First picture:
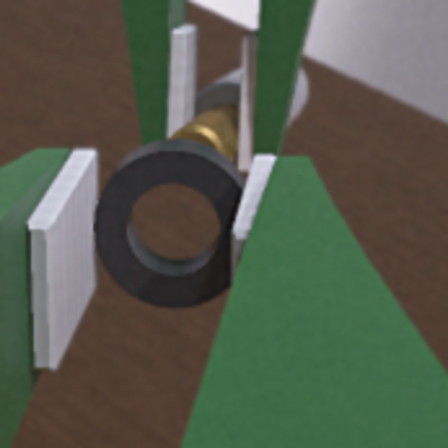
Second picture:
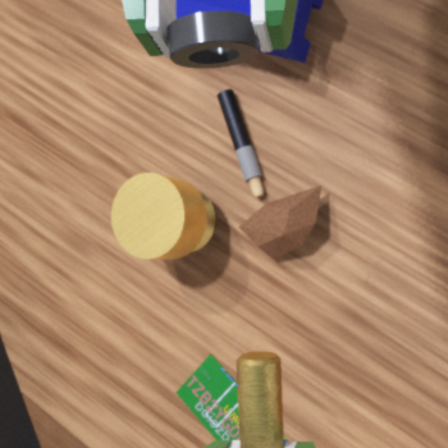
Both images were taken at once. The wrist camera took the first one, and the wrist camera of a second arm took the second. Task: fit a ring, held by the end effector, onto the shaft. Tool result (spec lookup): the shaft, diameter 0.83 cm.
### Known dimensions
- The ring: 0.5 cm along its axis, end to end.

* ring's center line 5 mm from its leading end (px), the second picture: (211,26)
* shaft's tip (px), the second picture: (258,355)
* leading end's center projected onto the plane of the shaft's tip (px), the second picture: (228,356)
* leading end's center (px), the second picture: (214,56)
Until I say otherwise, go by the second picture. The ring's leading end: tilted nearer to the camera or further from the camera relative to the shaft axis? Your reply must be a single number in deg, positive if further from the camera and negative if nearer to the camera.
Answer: -8
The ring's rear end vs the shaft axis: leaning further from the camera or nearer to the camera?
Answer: further
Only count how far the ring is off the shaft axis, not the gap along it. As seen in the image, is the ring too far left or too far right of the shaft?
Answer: Too far left
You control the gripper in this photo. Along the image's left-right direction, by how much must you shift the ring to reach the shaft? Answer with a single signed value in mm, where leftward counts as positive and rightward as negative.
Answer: -5 mm
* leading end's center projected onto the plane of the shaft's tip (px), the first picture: (234,154)
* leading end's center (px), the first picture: (177,214)
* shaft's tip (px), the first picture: (193,157)
